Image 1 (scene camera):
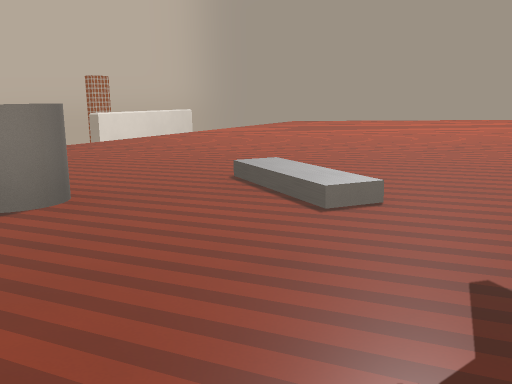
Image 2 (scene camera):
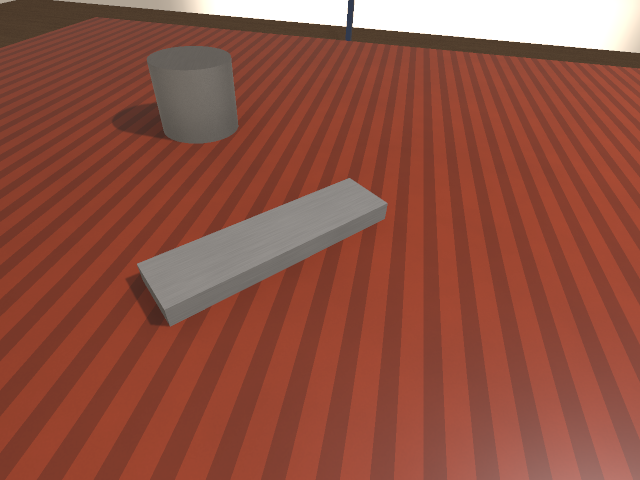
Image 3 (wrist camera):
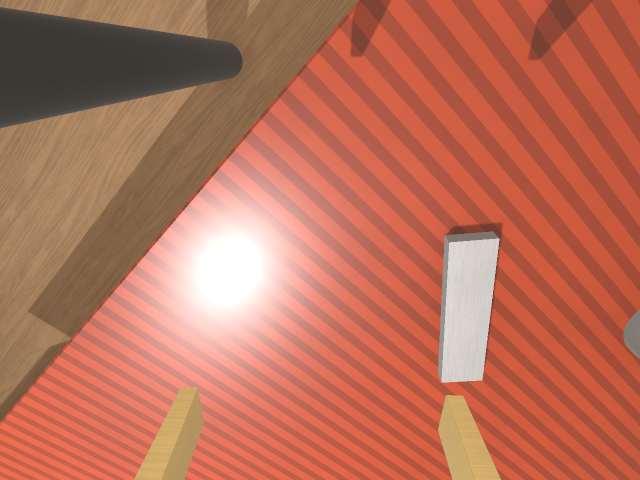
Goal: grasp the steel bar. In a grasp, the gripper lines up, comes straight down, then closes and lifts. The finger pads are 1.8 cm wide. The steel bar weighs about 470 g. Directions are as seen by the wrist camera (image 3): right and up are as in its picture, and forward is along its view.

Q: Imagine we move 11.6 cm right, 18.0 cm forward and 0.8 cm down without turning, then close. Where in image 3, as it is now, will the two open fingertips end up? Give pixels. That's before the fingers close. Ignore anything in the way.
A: (408, 319) and (511, 322)

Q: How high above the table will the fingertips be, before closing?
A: 0.4 cm

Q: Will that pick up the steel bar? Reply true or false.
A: true
